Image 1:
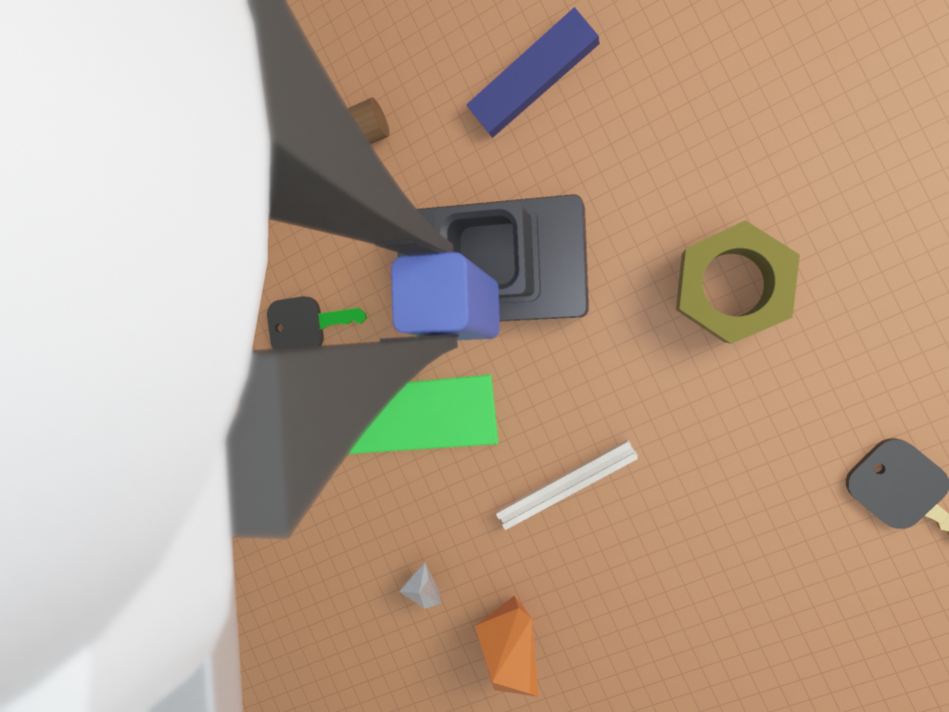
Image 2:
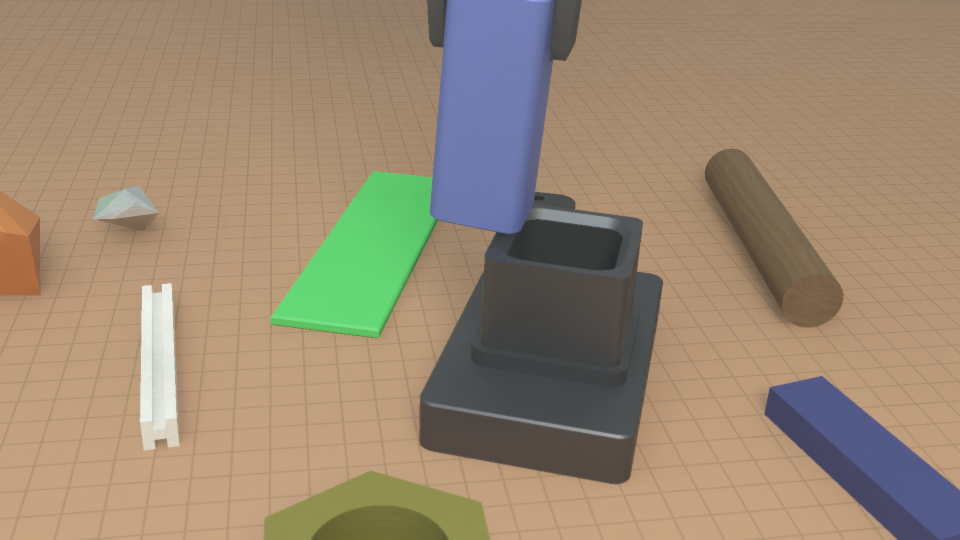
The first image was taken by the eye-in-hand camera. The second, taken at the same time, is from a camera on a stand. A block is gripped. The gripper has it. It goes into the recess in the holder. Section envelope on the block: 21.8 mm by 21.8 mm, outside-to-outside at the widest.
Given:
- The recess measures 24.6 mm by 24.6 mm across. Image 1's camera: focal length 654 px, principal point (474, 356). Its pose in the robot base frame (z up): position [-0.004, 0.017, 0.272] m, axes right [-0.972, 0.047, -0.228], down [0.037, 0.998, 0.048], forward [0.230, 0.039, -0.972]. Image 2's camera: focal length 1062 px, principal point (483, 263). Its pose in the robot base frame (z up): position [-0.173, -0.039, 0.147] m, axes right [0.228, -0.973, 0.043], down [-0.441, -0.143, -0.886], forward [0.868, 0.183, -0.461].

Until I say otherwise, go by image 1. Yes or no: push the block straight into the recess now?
No. Tilt the block's tail end 4° toward the bottom of the picture, pivoting on its leading end. Shift the block 3.1 mm to the right and 21.3 mm toward the top of the picture. Then push it straight in.
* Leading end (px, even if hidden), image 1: (469, 309)
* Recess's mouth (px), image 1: (479, 250)
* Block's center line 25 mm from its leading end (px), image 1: (453, 303)
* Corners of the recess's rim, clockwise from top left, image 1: (444, 219), (511, 213), (514, 282), (448, 287)
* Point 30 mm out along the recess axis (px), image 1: (458, 240)
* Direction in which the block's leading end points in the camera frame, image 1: [0.20, 0.02, 0.98]
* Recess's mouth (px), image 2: (566, 237)
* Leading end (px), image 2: (482, 208)
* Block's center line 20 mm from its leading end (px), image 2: (491, 130)
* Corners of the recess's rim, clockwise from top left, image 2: (525, 209), (625, 223), (613, 268), (503, 253)
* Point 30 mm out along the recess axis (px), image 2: (577, 114)
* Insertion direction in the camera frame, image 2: [-0.04, 0.89, 0.46]
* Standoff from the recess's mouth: 2.7 mm
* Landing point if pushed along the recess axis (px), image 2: (482, 218)
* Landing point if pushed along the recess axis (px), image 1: (471, 309)
